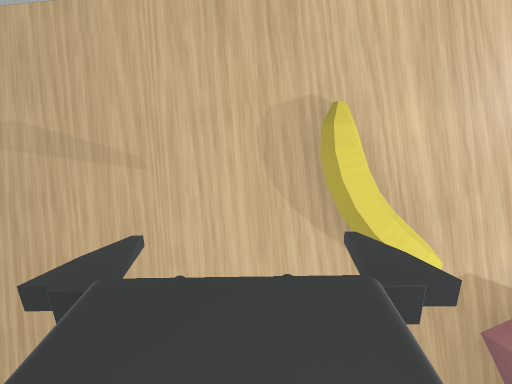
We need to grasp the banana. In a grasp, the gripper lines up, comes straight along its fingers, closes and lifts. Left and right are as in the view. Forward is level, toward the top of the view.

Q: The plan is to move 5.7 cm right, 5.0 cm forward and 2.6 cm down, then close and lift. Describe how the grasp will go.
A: The fingers miss it, and close on air.
